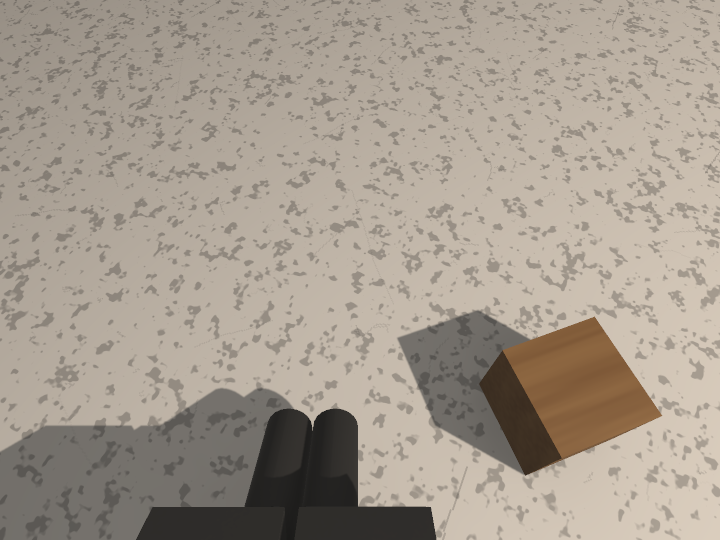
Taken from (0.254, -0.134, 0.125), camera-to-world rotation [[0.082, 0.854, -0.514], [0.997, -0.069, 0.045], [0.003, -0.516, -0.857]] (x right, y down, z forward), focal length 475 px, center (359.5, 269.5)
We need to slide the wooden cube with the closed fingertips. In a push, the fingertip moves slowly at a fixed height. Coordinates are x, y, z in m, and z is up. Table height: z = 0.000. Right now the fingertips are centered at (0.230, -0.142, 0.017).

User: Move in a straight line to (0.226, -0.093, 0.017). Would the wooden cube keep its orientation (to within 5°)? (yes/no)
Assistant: yes
